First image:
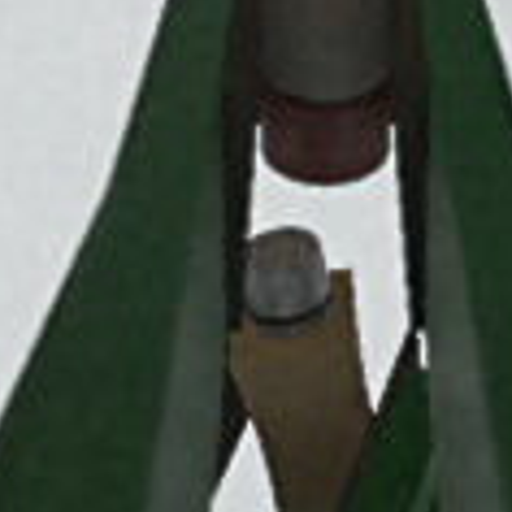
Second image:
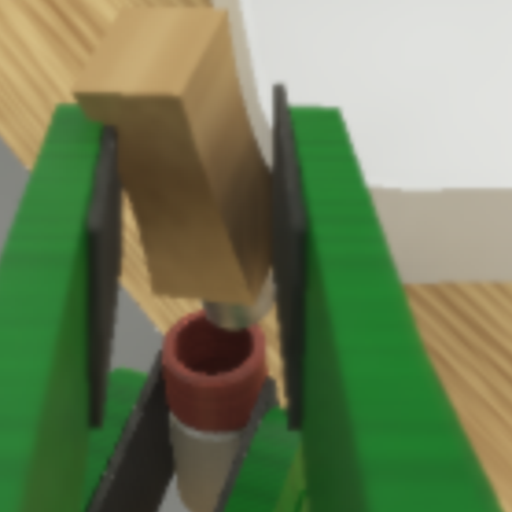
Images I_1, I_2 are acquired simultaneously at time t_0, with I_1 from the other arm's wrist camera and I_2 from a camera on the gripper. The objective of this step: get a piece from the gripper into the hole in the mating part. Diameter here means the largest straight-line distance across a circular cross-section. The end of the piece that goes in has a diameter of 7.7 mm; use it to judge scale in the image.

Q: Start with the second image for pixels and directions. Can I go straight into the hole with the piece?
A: No. Swing the piece's back end 11 degrees right, pivoting on its tip. Shift the piece 3.2 mm left and 3.0 mm away from the camera. Then slide it straight in.
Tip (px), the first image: (278, 249)
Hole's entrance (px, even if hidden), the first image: (325, 152)
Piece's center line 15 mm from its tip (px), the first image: (310, 391)
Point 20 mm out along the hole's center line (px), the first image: (325, 340)
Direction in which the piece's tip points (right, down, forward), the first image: [-0.18, -0.92, -0.34]
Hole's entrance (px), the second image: (213, 343)
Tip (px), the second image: (240, 301)
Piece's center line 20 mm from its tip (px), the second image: (188, 156)
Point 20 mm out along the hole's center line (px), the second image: (201, 202)
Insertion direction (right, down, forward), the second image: [0.06, 0.81, 0.58]
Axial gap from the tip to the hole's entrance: 8.9 mm
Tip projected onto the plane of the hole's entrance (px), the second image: (245, 362)
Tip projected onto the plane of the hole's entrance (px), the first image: (276, 162)

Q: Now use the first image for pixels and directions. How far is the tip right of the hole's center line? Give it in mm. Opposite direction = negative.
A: -4.1

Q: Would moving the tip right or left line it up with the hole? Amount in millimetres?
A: Right, 4.1 mm

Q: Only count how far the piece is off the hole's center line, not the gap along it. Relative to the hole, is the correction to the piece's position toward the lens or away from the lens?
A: Away from the lens

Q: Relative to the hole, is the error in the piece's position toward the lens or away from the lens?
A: Toward the lens
